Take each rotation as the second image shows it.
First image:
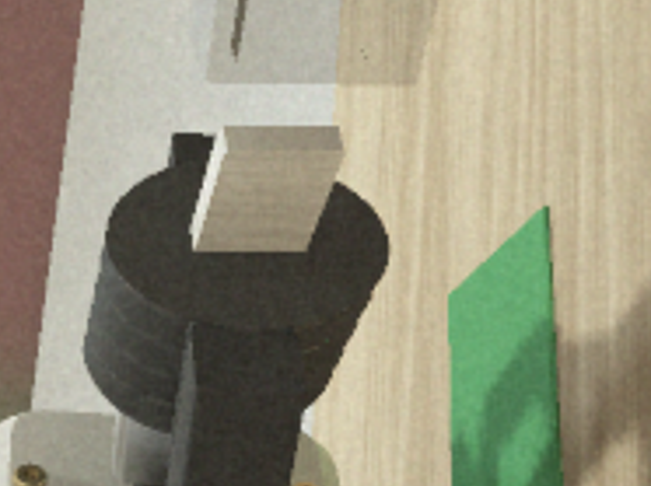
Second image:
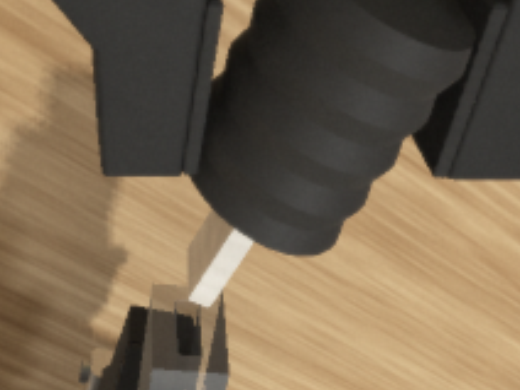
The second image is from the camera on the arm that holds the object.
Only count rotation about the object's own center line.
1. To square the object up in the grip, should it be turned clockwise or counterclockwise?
counterclockwise
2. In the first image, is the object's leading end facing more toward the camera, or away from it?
toward
